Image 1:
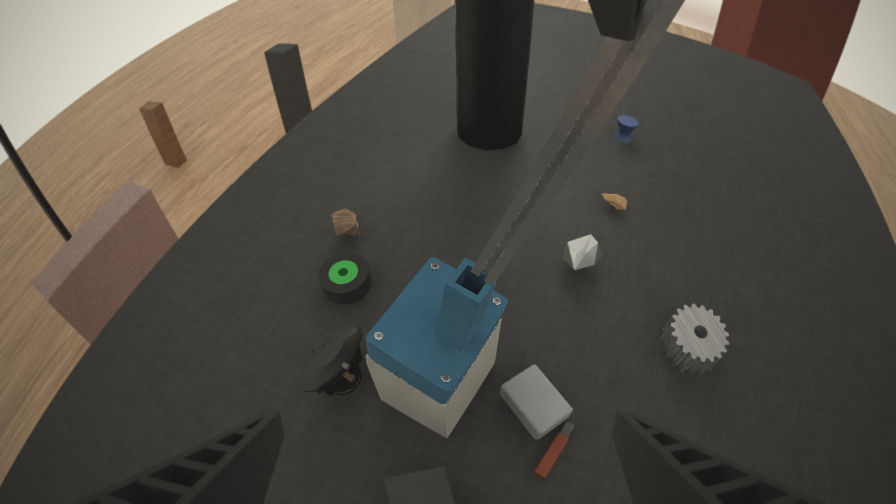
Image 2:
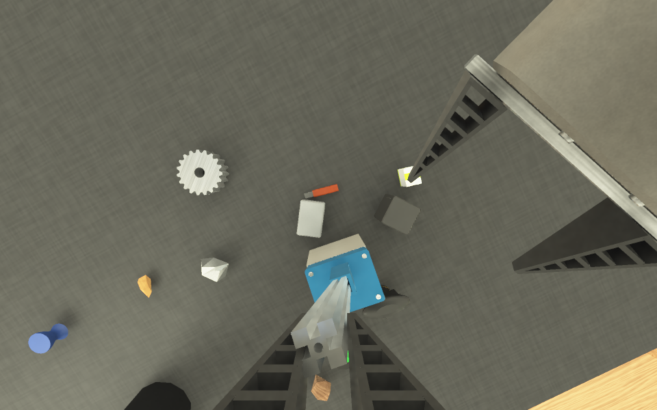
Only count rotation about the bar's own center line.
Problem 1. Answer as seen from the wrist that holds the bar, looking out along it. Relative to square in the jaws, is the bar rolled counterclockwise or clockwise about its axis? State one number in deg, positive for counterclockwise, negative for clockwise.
+19

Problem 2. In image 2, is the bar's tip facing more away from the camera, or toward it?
away

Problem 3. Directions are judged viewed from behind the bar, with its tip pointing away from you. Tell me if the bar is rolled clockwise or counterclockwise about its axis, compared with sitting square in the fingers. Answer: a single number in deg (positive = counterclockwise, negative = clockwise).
+19
